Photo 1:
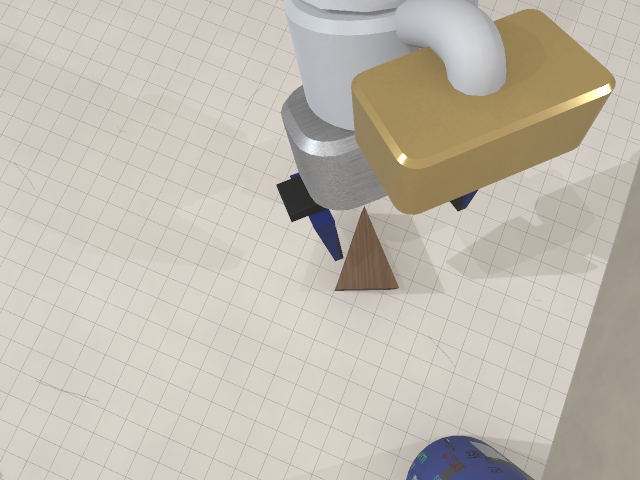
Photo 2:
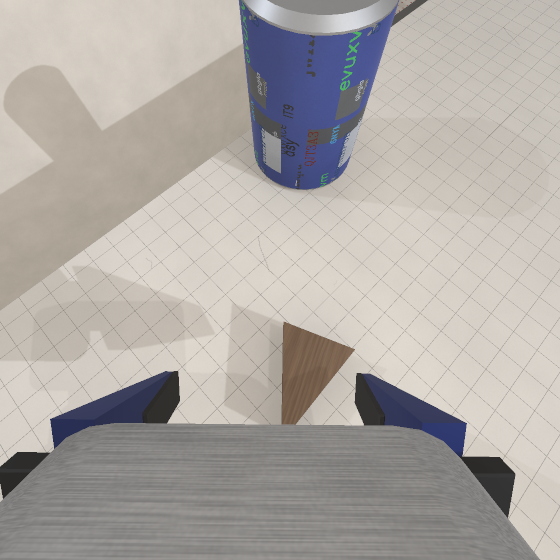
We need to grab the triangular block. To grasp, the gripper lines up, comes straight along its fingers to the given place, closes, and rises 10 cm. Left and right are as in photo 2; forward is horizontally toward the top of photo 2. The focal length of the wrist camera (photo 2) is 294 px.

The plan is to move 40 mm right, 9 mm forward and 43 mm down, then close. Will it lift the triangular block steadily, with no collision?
Yes
